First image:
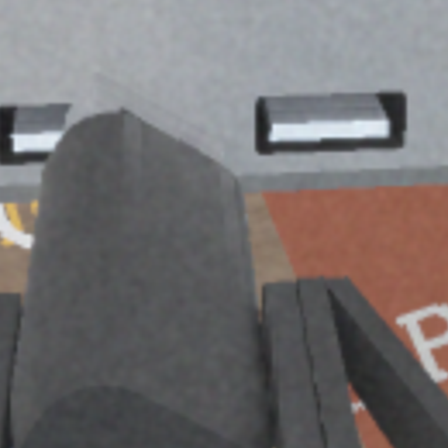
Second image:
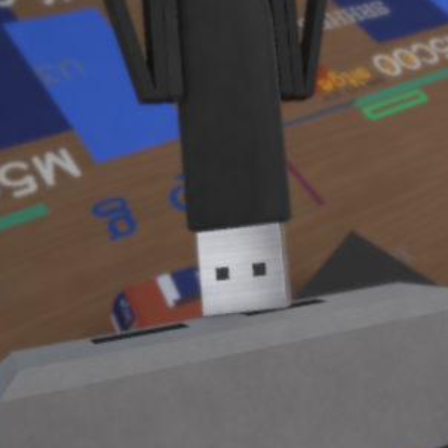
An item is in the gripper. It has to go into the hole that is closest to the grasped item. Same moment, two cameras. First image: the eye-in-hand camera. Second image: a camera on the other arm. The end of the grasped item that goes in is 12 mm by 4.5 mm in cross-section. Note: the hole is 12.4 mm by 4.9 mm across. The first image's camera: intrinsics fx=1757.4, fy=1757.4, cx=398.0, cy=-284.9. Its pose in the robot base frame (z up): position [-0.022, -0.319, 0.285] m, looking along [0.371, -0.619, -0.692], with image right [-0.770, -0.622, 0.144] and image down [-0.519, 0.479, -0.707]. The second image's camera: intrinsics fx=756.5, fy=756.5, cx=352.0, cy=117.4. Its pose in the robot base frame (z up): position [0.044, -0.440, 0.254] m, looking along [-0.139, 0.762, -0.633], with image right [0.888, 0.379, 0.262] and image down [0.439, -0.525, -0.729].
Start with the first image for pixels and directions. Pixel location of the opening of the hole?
(74, 132)
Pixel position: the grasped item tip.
(144, 128)
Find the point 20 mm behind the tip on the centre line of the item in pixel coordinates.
(144, 242)
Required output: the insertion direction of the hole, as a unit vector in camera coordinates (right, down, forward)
[-0.17, -0.10, 0.98]
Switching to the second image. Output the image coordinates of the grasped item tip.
(248, 311)
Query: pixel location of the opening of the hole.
(283, 307)
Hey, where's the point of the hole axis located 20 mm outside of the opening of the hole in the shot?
(270, 170)
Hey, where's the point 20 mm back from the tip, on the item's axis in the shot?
(235, 171)
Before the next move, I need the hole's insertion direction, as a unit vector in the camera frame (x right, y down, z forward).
[0.11, 0.99, -0.10]
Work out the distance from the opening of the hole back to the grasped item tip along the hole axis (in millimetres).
0.3 mm
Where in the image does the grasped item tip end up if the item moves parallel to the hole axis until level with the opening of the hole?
(248, 313)
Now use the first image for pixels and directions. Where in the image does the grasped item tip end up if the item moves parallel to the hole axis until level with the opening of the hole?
(144, 126)
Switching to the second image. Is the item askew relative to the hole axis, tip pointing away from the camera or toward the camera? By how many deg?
toward, 4°
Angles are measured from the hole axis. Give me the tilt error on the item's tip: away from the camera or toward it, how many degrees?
Toward the camera, 4°
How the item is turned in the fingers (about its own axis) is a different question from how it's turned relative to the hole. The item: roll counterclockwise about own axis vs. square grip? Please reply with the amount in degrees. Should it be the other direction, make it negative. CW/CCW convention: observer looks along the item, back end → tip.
-32
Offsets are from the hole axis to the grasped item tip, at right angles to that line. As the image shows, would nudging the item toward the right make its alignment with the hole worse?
No
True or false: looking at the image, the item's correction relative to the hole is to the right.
True
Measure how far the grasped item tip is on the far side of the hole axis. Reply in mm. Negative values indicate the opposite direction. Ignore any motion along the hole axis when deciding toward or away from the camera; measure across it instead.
-2.1
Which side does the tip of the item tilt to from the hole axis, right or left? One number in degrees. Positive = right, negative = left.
0
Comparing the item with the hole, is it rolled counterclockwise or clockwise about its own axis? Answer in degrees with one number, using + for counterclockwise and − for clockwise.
-32
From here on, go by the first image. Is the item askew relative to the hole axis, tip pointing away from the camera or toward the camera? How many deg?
toward, 3°
